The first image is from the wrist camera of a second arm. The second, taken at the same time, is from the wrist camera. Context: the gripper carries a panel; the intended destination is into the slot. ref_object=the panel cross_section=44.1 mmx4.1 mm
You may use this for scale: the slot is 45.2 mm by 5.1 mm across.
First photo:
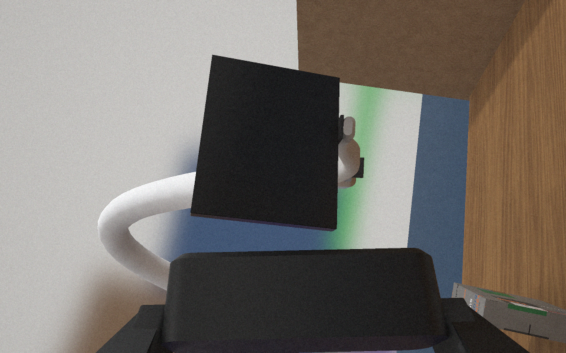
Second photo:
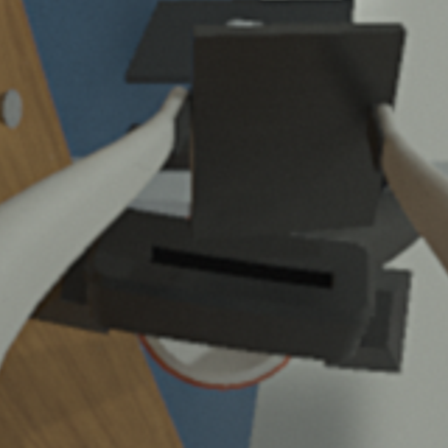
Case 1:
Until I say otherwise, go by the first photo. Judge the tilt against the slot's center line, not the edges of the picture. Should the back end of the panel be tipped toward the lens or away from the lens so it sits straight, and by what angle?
Away from the lens, 11°
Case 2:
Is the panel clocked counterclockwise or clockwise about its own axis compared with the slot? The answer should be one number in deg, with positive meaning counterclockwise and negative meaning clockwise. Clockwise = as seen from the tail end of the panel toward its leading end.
13
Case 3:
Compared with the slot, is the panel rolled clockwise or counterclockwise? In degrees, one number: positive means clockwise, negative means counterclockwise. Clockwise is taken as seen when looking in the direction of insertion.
-13
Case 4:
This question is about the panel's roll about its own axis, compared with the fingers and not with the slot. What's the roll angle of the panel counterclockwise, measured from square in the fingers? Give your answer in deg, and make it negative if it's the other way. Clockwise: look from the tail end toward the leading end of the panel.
13
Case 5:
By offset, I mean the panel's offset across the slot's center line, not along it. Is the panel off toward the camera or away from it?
toward
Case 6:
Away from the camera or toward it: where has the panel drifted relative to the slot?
Toward it
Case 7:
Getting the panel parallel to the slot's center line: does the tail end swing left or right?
Left
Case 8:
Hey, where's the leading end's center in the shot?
[264, 222]
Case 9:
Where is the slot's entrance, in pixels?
[292, 265]
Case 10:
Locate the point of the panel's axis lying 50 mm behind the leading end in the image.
[275, 79]
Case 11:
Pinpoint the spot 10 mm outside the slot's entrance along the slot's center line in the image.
[291, 233]
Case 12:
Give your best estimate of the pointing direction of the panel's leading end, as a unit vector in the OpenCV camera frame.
[-0.06, 0.94, -0.33]
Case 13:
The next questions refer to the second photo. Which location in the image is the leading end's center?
[282, 228]
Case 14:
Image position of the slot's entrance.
[242, 268]
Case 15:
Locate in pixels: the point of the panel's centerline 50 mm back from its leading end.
[300, 45]
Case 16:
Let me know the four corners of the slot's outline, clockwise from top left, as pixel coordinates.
[152, 245], [333, 271], [332, 288], [149, 261]
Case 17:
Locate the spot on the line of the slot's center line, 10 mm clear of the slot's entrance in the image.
[246, 244]
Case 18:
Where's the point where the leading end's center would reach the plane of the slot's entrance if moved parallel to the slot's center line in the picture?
[275, 255]
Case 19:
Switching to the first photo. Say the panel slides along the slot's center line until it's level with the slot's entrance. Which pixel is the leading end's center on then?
[264, 260]
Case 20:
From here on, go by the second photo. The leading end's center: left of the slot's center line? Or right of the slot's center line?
Right
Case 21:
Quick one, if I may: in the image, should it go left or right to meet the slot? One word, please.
left
